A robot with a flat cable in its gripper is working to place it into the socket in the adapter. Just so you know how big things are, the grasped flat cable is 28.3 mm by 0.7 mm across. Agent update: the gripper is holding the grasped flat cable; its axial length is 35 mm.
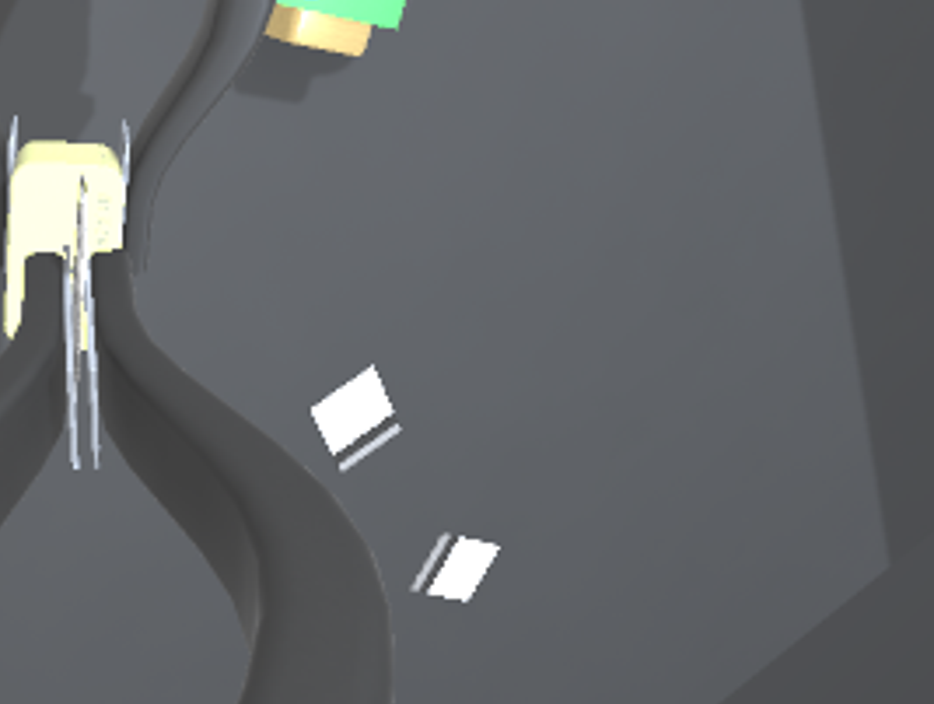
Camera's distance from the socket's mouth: 20.6 cm

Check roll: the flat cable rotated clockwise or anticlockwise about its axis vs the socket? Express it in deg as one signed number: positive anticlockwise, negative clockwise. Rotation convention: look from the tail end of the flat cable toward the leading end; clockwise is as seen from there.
0

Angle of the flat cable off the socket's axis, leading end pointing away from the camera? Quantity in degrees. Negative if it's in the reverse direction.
0

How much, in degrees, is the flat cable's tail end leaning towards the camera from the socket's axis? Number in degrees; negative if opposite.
0

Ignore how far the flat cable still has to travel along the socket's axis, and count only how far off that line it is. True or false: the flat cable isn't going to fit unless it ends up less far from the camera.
False

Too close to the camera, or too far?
Too close.
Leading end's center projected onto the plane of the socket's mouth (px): [75, 209]
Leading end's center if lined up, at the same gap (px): [80, 297]
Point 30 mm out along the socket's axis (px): [80, 302]
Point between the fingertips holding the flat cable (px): [77, 290]
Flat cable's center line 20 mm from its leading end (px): [78, 288]
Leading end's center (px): [77, 250]

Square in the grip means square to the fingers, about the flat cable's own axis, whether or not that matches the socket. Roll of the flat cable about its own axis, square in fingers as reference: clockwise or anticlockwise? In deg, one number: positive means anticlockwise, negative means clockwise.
-6
